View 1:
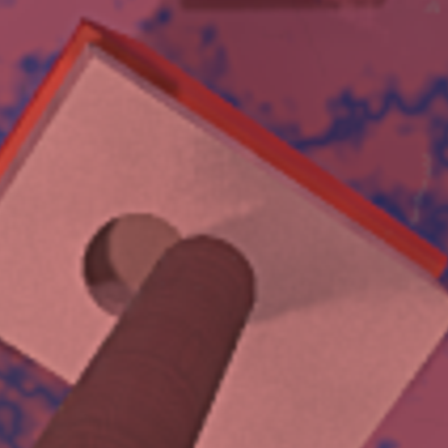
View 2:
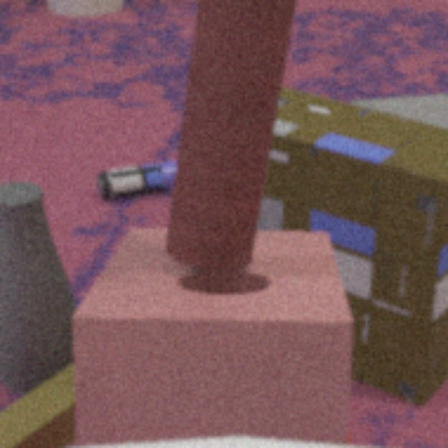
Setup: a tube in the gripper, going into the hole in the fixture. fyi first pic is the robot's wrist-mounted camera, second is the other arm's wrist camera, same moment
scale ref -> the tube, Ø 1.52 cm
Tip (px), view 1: (203, 288)
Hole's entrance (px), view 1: (136, 267)
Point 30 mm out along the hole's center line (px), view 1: (149, 317)
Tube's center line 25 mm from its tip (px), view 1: (177, 335)
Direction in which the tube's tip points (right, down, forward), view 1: [0.21, -0.32, 0.92]
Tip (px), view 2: (208, 252)
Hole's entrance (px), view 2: (224, 282)
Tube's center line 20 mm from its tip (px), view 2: (225, 142)
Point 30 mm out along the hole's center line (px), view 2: (226, 98)
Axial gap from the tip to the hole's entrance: 2.9 mm
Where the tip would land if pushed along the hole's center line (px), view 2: (208, 269)
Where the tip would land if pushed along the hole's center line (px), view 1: (201, 283)
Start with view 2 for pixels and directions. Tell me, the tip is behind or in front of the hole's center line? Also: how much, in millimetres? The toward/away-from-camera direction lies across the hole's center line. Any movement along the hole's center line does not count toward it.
Behind, 9.2 mm
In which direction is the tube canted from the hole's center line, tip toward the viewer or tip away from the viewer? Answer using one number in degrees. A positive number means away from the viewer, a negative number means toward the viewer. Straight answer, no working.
10
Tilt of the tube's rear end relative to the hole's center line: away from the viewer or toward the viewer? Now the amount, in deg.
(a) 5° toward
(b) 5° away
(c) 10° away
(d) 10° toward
d
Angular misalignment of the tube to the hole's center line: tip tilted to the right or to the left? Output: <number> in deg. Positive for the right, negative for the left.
-8
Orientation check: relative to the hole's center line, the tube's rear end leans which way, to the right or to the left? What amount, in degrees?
Right, 8°
